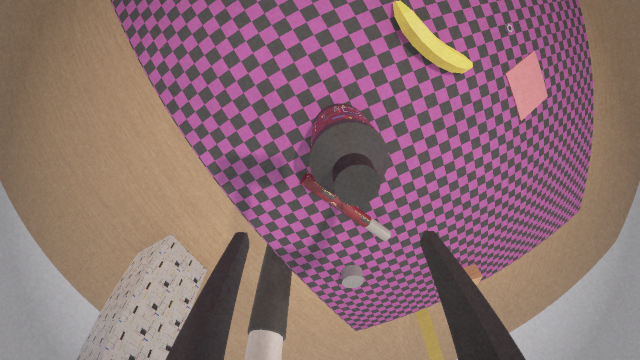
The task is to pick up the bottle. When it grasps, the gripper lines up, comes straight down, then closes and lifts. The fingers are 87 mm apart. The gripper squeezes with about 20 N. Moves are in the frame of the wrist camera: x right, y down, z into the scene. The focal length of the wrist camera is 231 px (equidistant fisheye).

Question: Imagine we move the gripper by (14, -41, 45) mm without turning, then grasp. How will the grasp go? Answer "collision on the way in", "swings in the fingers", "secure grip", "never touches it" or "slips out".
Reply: secure grip

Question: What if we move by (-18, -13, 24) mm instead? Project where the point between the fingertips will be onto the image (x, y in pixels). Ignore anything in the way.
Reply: (303, 206)

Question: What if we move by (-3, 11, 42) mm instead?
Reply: (328, 239)
